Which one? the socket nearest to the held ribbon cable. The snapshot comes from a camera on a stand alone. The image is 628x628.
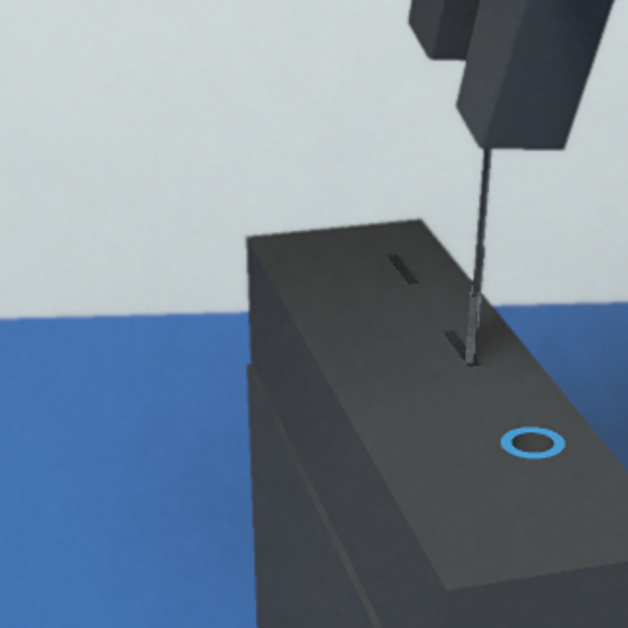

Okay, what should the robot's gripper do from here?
Swing the held ribbon cable's back end 2° left and 14° away from the camera, pivoting on its leading end. Twist it 23° counterclockwise, as seen from its back end. Move the held ribbon cable 1.3 mm left and 1.6 mm away from the camera. Then guide it straight in.
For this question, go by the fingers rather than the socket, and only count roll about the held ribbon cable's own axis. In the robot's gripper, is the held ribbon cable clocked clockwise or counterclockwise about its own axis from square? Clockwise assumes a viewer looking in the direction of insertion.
clockwise
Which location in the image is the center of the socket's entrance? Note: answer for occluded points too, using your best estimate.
(461, 346)
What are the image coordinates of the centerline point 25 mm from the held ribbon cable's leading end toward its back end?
(486, 165)
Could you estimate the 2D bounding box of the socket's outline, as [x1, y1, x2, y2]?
[442, 328, 480, 365]
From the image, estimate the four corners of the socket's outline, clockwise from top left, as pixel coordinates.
(442, 329), (454, 328), (480, 364), (469, 365)
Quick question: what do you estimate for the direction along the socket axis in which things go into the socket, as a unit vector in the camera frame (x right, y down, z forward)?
[-0.02, 0.88, 0.47]
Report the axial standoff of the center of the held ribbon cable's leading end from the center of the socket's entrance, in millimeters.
2.2 mm
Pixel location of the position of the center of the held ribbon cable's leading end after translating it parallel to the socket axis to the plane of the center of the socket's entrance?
(472, 352)
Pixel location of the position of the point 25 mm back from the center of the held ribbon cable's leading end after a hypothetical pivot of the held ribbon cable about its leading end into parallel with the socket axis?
(478, 140)
